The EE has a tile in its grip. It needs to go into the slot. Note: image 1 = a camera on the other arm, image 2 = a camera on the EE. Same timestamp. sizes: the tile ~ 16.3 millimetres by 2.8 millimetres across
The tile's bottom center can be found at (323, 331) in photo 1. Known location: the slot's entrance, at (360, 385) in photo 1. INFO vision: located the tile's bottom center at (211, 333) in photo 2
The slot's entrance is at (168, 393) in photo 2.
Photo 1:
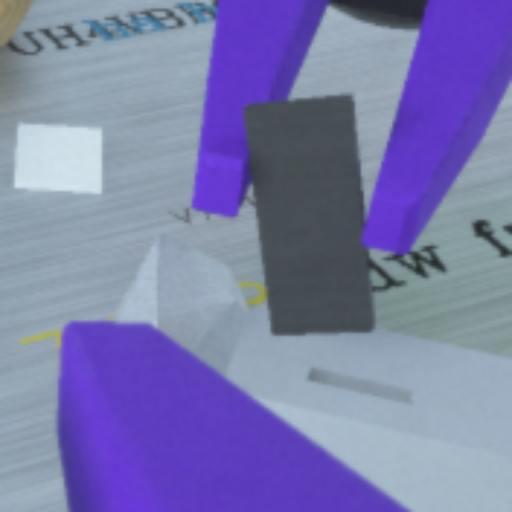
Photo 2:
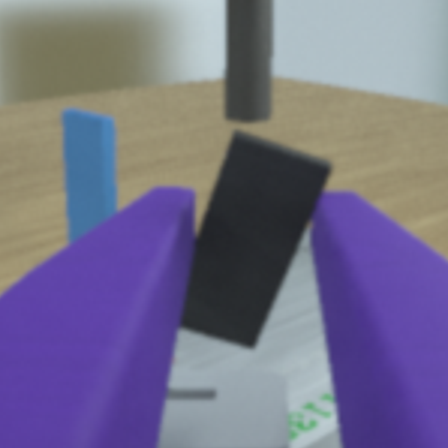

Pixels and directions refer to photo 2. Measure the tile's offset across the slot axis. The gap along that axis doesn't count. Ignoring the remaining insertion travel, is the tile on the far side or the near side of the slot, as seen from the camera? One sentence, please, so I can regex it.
It is on the far side.

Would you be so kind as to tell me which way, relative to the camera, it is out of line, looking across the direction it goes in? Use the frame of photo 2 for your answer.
Away from the camera

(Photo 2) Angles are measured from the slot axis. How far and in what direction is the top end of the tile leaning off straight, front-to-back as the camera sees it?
12° toward the camera

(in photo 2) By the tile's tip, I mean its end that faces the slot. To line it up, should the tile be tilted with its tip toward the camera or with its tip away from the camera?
Tilt it 12° with its tip toward the camera.

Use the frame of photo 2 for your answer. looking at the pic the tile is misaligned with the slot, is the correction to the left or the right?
to the left

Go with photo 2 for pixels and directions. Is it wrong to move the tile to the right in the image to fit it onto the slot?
Yes
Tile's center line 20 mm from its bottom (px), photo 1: (310, 213)
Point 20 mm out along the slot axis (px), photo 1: (385, 287)
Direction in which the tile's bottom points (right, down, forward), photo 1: [0.18, 0.88, 0.43]
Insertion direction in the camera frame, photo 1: [-0.06, 0.75, 0.66]
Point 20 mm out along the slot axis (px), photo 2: (165, 293)
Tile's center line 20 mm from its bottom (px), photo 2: (246, 242)
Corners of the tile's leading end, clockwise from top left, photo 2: (168, 316), (254, 341), (253, 351), (166, 325)
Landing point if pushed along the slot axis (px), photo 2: (211, 387)
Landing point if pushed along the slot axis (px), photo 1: (311, 384)

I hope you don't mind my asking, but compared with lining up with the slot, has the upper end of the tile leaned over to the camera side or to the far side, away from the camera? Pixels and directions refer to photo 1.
Far side
